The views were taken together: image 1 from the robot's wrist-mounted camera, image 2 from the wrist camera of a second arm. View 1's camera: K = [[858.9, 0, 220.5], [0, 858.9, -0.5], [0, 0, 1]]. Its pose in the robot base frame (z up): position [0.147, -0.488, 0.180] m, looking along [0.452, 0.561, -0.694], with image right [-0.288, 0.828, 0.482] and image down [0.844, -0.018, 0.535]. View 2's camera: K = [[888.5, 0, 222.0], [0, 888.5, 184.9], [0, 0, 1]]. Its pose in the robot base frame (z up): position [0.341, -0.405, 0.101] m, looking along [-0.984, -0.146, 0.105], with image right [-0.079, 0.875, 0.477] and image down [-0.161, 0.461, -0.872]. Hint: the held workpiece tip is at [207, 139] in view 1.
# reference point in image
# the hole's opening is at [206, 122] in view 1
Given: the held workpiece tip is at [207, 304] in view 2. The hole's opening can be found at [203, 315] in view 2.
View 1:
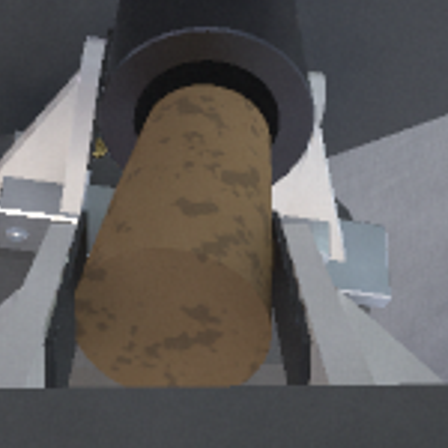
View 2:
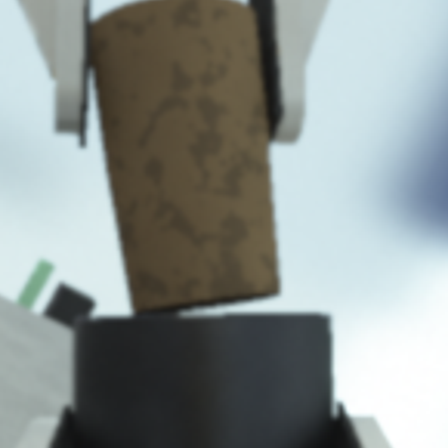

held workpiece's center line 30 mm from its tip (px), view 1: [179, 277]
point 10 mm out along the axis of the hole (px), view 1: [206, 163]
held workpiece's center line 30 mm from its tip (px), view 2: [178, 84]
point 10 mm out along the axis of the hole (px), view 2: [202, 239]
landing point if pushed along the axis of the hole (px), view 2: [207, 315]
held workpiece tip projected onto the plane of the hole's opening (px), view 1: [207, 134]

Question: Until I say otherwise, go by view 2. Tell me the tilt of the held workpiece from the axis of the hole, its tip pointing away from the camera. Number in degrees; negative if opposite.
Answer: -2.1

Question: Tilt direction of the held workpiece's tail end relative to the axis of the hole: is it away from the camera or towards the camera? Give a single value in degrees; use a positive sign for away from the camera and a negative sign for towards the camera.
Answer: 2.1

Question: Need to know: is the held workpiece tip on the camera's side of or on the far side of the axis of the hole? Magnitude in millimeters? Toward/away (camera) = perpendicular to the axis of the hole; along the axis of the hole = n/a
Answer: camera's side, 2 mm

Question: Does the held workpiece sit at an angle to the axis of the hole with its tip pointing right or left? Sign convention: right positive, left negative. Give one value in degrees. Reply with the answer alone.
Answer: 6.8

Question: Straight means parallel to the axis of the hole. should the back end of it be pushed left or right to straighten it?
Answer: right
